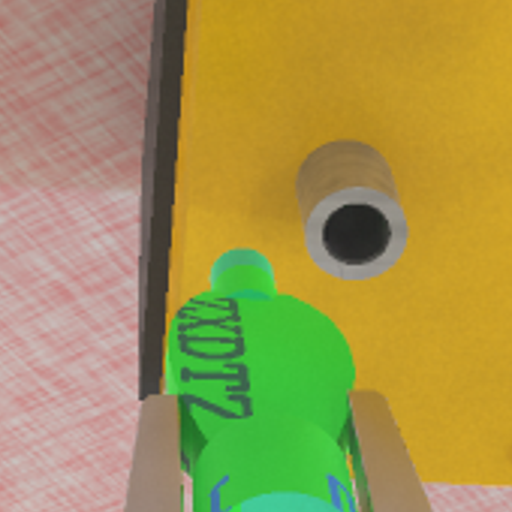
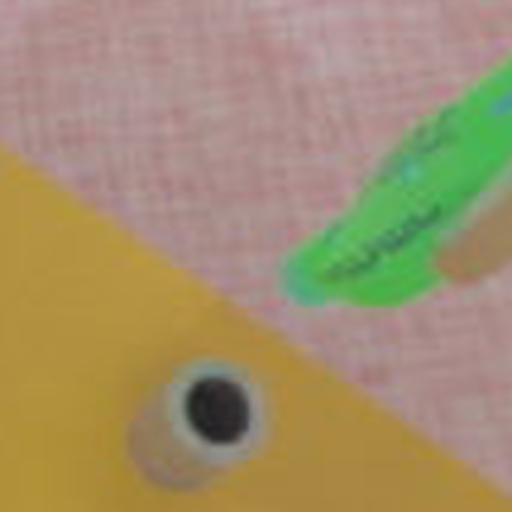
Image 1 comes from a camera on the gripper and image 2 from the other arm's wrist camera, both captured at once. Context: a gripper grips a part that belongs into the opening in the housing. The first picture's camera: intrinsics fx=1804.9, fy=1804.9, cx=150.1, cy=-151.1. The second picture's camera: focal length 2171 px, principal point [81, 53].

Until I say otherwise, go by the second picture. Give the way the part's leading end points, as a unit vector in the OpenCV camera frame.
[-0.38, 0.39, 0.84]

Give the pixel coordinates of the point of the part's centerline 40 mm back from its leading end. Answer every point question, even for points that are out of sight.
[503, 154]

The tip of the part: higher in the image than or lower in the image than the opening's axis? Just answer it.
higher

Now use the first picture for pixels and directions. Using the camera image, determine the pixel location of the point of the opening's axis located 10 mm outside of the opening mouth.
[366, 276]

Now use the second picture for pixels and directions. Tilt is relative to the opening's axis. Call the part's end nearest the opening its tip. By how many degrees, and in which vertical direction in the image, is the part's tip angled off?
2° up

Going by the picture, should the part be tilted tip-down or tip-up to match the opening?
tip-down

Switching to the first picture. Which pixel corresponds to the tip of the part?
[241, 276]

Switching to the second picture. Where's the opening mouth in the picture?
[218, 410]

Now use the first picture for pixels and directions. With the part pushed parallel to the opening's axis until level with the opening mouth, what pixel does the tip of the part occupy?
[236, 230]

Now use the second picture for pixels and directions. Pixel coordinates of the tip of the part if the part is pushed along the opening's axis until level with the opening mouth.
[269, 311]

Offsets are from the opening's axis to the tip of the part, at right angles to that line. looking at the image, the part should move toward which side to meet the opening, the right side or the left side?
the left side

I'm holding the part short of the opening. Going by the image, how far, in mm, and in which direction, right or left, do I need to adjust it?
6.8 mm, left

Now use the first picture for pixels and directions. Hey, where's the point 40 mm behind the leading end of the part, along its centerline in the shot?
[268, 469]

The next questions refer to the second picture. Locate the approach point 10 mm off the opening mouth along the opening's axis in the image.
[253, 383]

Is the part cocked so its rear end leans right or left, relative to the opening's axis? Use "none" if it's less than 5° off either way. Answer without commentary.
none

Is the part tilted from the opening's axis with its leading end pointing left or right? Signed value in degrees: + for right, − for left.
-3

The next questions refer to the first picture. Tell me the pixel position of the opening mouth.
[356, 234]

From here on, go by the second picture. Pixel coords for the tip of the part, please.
[308, 279]

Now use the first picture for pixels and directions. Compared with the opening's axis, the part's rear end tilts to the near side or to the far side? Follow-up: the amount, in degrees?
near side, 4°

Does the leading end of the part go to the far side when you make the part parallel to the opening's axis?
no
